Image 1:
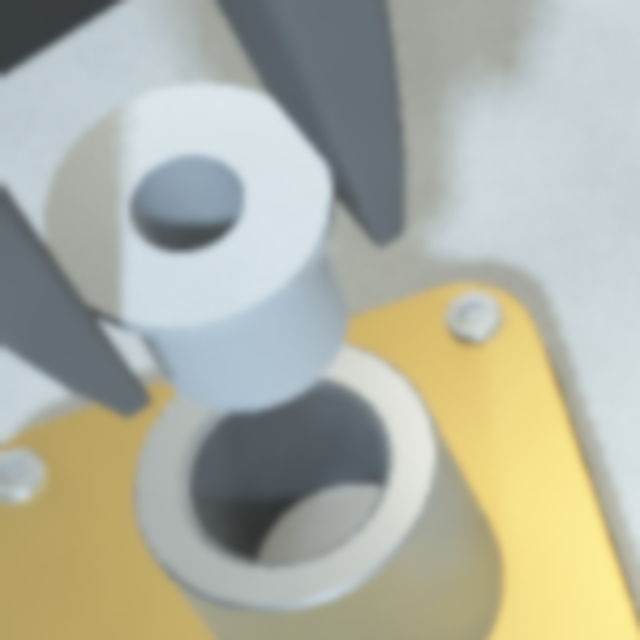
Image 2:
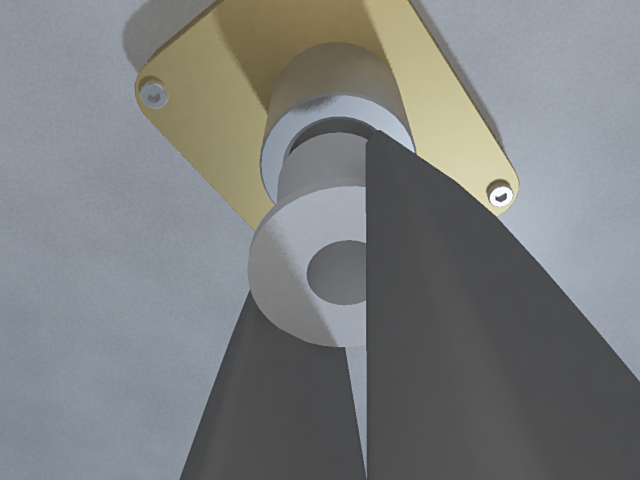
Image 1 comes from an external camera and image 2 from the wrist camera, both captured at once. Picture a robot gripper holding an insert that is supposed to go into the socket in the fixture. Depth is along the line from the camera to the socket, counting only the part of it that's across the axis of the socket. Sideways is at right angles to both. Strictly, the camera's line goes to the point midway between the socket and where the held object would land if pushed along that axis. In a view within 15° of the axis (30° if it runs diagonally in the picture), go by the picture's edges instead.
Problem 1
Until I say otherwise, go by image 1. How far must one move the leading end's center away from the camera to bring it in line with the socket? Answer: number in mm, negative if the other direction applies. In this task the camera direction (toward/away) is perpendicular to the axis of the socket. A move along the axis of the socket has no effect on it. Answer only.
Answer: -4.4
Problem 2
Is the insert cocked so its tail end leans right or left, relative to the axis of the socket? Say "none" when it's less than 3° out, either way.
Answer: none
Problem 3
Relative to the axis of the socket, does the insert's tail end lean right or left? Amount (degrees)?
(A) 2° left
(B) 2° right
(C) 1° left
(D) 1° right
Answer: B
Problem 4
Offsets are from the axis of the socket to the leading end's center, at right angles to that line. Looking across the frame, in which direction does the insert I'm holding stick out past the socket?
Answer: To the right.
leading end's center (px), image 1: (249, 324)
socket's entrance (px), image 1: (285, 470)
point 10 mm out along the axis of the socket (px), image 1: (253, 421)
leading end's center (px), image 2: (336, 187)
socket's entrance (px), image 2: (338, 168)
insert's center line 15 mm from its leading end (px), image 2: (343, 245)
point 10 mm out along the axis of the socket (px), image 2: (339, 198)
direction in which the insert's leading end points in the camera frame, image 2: [-0.03, -0.55, 0.84]
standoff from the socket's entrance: 17.0 mm
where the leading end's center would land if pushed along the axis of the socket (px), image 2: (334, 137)
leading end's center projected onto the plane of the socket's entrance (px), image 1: (303, 411)
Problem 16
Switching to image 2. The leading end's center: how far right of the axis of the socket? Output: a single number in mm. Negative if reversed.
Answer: -0.4
